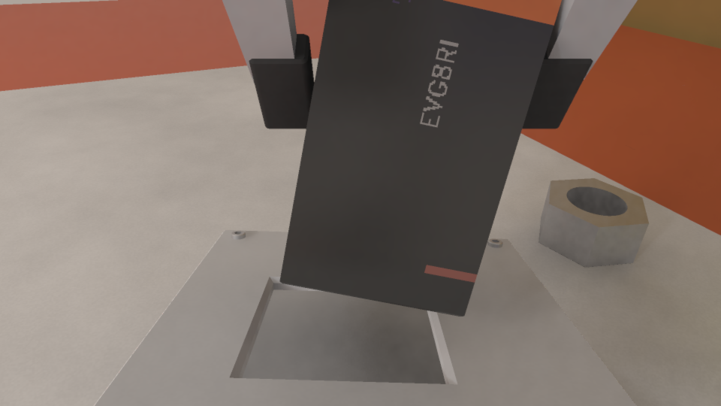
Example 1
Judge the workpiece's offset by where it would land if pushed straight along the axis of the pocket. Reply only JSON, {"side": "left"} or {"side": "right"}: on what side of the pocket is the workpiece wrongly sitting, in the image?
{"side": "right"}
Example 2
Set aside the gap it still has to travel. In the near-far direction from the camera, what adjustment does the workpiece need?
Move it nearer the camera.
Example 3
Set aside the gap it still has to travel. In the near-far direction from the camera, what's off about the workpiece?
It's too far from the camera.
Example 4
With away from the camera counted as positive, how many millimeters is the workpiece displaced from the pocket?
7.1 mm
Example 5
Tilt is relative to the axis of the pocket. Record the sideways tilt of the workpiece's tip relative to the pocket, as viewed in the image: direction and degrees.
Left, 10°
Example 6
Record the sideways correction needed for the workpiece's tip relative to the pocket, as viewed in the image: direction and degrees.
Right, 10°
